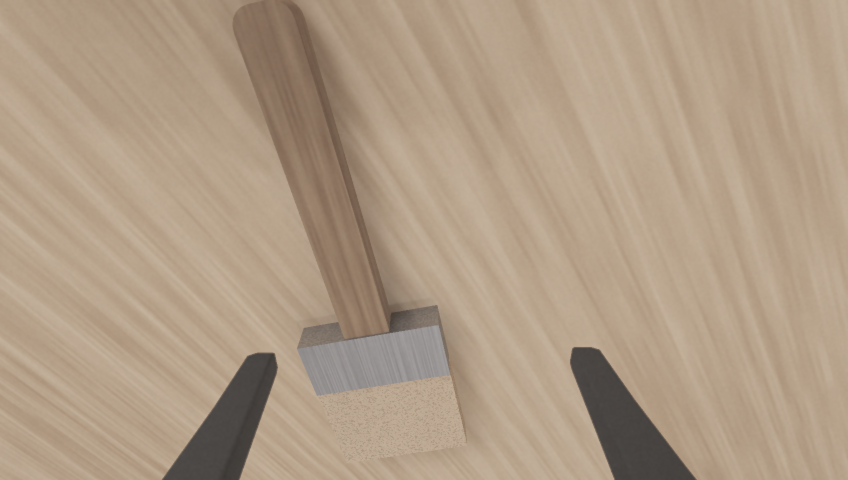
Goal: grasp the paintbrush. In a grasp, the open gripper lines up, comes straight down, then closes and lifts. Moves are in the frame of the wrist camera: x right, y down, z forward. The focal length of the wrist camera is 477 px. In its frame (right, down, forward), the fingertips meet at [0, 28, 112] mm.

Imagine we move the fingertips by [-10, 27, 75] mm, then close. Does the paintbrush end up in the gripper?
No

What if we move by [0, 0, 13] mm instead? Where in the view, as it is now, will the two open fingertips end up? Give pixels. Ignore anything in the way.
[292, 348] and [555, 343]

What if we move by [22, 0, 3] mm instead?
[370, 356] and [655, 351]

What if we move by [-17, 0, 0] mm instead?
[202, 360] and [497, 355]

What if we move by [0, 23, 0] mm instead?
[276, 459] and [570, 454]

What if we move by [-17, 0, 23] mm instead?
[243, 339] and [486, 335]

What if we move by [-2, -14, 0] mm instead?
[269, 301] and [563, 296]

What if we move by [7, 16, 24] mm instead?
[328, 395] and [570, 391]
